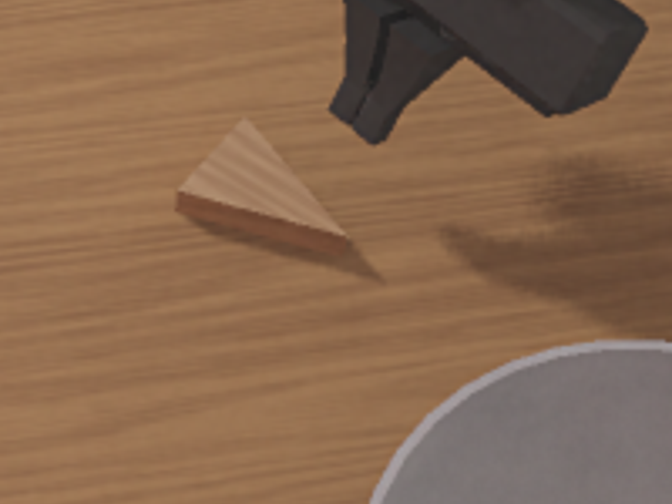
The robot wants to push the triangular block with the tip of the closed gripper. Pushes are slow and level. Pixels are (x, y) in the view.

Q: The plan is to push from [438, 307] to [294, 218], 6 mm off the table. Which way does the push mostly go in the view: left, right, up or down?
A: left

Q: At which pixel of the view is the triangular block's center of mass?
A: [254, 191]

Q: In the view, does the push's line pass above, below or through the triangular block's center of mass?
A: Through it

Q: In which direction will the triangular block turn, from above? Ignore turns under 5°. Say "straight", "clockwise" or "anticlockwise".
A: straight
